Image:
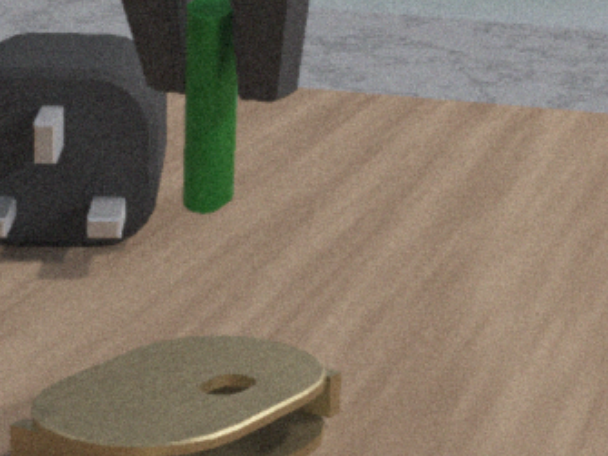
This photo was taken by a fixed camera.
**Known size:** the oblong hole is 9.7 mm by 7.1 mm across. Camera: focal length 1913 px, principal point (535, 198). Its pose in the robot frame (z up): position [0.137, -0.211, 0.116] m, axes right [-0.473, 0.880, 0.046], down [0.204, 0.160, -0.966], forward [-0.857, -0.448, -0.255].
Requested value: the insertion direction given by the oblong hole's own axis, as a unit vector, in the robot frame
[0.00, 0.00, -1.00]

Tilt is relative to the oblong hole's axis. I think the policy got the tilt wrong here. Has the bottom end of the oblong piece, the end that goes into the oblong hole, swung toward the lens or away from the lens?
away

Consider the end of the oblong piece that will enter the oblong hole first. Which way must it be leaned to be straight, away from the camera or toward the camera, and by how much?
Toward the camera, 21.0°

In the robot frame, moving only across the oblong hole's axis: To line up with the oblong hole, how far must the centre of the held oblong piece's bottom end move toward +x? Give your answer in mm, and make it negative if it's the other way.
0

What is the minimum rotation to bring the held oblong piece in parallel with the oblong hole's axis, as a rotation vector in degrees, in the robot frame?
[14, -16, 0]

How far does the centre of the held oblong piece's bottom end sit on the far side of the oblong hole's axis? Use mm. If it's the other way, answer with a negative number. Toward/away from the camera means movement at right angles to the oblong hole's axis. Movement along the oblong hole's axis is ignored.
2

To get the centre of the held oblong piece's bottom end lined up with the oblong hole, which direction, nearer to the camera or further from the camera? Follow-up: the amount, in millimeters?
2 mm nearer

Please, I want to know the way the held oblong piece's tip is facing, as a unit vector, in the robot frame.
[-0.27, -0.24, -0.93]

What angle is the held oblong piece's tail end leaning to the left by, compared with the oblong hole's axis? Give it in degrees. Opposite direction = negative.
-1.5

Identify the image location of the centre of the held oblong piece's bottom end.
(208, 198)

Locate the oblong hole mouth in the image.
(227, 384)

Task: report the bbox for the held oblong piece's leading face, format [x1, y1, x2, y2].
[182, 183, 233, 213]

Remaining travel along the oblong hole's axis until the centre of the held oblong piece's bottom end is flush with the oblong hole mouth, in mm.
29 mm

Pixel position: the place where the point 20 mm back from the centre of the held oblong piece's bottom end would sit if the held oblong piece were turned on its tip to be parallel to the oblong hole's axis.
(208, 67)

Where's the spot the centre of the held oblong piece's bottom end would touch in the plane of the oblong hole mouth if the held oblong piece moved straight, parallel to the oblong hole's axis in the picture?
(207, 380)

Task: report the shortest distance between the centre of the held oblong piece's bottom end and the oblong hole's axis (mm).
3
